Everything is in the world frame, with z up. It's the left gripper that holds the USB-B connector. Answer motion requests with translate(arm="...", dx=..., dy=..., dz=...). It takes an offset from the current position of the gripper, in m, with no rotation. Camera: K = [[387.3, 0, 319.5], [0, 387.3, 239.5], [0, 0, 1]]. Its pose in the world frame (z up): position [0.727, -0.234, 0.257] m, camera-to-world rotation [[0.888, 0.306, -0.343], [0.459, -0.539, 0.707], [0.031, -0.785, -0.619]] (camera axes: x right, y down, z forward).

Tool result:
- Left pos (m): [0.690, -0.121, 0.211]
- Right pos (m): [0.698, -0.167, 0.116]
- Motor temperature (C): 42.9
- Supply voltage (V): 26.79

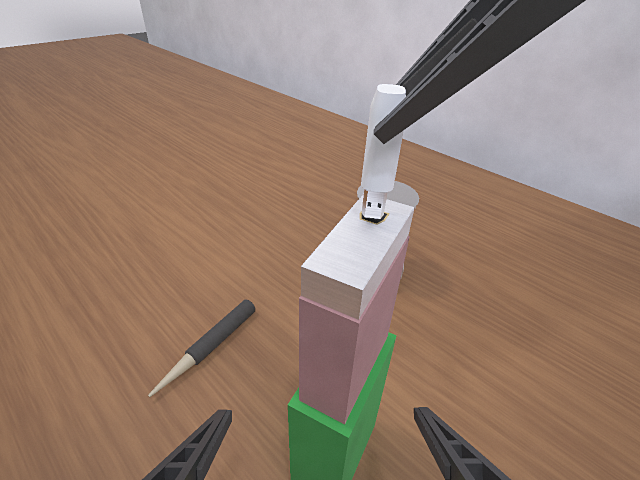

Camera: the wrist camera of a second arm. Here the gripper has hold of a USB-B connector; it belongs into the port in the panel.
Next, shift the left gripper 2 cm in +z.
translate(arm="left", dx=0.000, dy=0.000, dz=0.020)
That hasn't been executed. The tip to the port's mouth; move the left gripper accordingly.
translate(arm="left", dx=0.000, dy=0.001, dz=-0.002)
